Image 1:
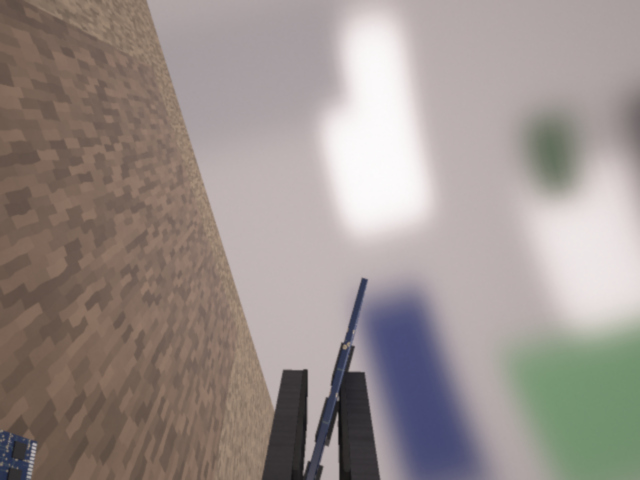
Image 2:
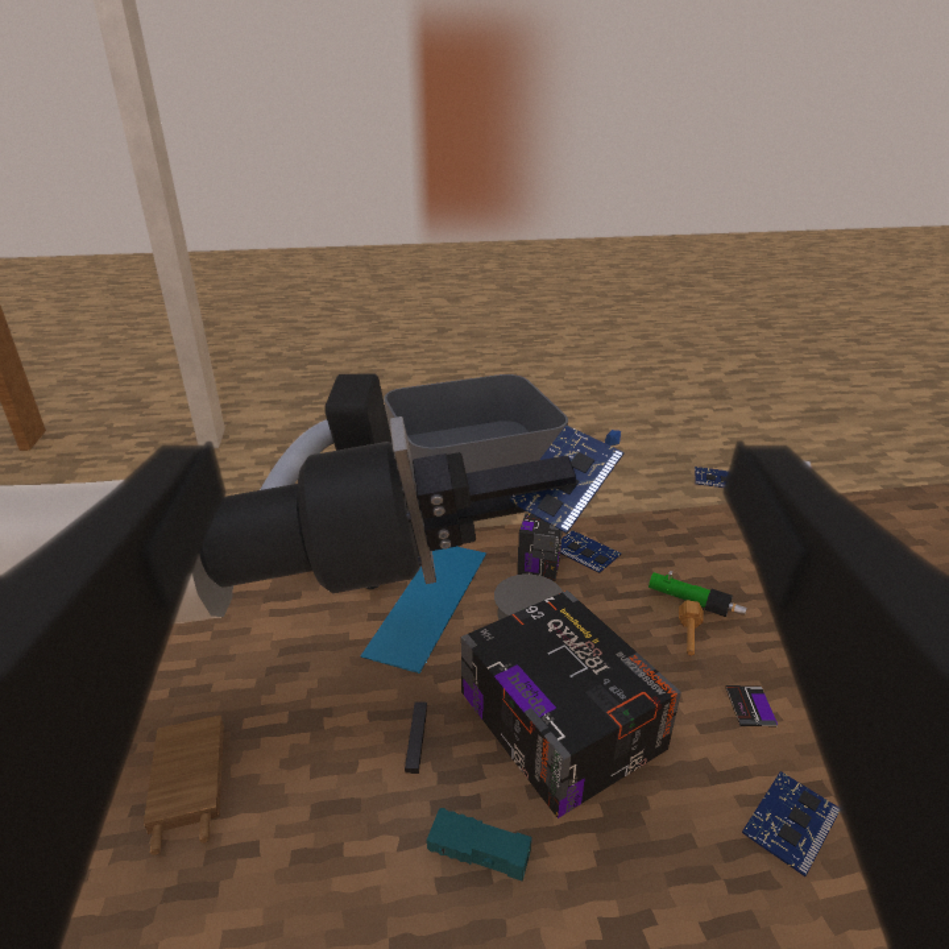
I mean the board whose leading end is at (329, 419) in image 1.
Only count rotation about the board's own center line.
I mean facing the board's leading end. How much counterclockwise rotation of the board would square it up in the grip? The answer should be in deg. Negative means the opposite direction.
-15
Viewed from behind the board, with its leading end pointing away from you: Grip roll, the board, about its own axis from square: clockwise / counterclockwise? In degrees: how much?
clockwise, 15°
